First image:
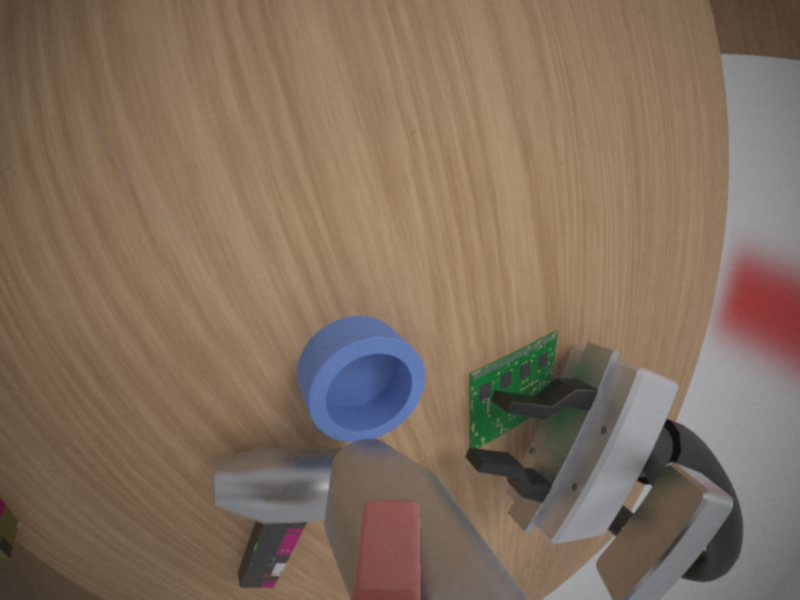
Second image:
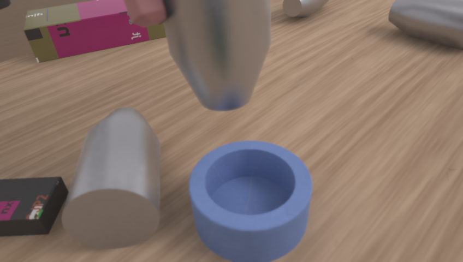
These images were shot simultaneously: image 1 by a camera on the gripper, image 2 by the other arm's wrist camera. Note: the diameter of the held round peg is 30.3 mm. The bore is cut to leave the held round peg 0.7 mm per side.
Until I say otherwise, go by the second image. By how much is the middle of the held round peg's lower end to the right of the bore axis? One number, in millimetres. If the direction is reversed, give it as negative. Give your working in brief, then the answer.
Tip at (225, 97), bore at (249, 178)
Gap along the axis ≈ 26.5 mm
Pushed straight in, it lands at (229, 157)
Its miss has a component of 19.5 px left
Scale that way ≈ 2.75 px/mm
Offset = 19.5 / 2.75 = 7.1 mm
So: -7.1
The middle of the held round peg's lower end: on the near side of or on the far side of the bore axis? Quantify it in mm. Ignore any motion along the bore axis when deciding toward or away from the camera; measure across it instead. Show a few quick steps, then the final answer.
The second image: tip at (225, 97), bore at (249, 178)
The first image: tip at (362, 461), bore at (370, 394)
Let g be the gap along the axis, d the offset away from the second image's camera, and s the offset to the right in the second image
s ≈ -7.1 mm
In the second image it looks 26.5 mm out along the axis: 0.7 g + 0.72 d + 0.03 s = 26.5
In the first image it looks 13.9 mm out along the axis: 0.66 g - 0.6 d - 0.45 s = 13.9
Solving: g = 26.5 mm, d = 11.3 mm
So: Far side, 11.3 mm
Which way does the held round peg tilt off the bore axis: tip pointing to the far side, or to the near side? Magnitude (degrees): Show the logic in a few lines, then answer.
If it were straight, the held round peg would be seen about 58° from end-on
It's seen about 61° from end-on
Its rear end leans 61 - 58 = 3° to the far side, so its tip points to the near side
So: Near side, 3°
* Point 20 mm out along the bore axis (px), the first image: (396, 431)
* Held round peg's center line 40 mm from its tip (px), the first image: (427, 587)
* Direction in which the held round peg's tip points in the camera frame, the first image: [-0.39, -0.34, 0.85]
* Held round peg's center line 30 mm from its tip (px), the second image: (215, 3)
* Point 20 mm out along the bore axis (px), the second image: (248, 133)
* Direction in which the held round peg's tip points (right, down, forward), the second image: [0.08, 0.82, 0.57]
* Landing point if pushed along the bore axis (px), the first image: (332, 406)
